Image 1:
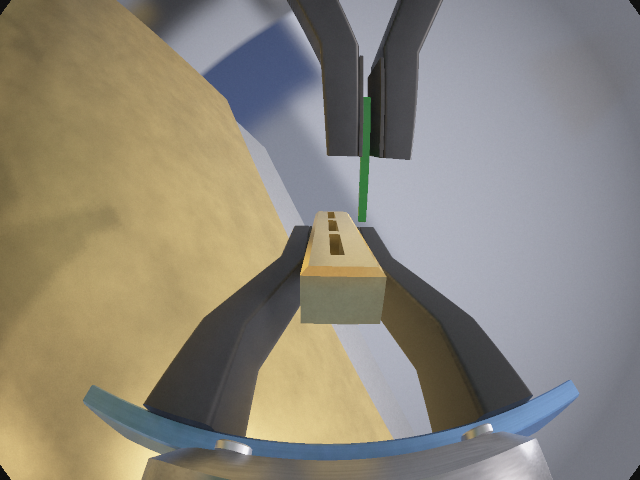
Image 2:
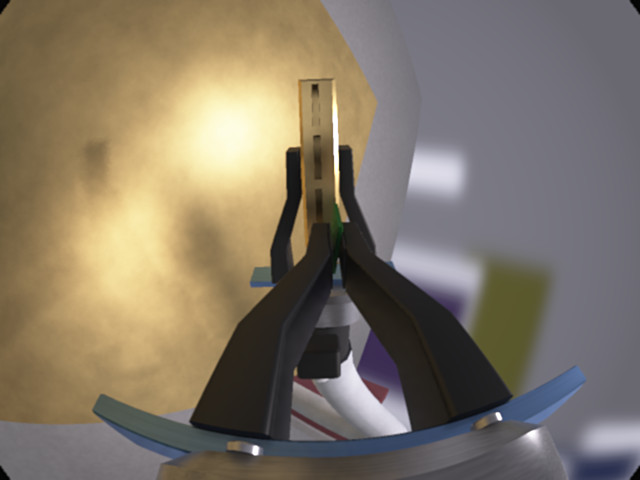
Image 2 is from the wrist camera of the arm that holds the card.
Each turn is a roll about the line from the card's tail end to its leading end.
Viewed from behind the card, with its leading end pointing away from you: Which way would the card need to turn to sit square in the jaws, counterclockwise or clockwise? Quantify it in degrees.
counterclockwise, 8 degrees

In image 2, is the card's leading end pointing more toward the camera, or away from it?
away
